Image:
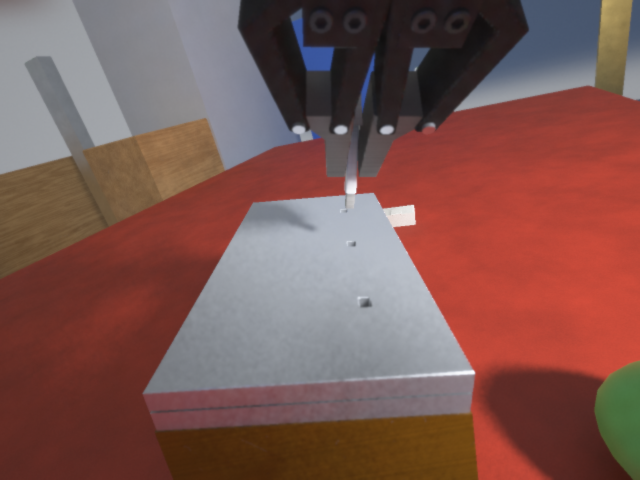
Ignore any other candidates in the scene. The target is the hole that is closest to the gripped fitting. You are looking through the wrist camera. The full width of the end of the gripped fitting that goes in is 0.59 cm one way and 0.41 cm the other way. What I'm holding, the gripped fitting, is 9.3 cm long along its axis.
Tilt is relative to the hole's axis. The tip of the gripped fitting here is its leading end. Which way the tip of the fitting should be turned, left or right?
It should be turned to the right.
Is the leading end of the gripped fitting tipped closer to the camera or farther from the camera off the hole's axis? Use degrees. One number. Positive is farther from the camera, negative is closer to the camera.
-1
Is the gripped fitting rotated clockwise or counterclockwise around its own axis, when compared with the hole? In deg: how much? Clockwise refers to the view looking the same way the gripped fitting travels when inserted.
Hard to tell from this view: probably between 23° clockwise and 16° counterclockwise. I'd look again from closer, or from another side.
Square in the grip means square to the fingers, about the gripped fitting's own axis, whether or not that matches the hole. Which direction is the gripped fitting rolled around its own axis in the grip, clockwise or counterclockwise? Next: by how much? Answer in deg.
Can't tell exactly from this view: somewhere between 32° clockwise and 8° counterclockwise. I'd look again from closer, or from another side.
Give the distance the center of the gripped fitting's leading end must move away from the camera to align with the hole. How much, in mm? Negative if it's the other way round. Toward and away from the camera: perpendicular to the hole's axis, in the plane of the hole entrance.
-2
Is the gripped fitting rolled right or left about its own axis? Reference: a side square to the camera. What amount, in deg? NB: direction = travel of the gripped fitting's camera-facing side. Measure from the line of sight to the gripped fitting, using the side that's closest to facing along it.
Unclear from this view: probably between 2° left and 38° right. A closer look or another angle would help.
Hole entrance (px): (351, 243)
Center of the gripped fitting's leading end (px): (349, 206)
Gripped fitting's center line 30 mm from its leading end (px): (352, 145)
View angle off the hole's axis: 65°
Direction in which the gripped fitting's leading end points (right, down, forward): [0.00, 0.92, 0.38]
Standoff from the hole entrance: 20 mm
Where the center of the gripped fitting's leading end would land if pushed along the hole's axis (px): (351, 242)
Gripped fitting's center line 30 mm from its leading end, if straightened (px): (346, 145)
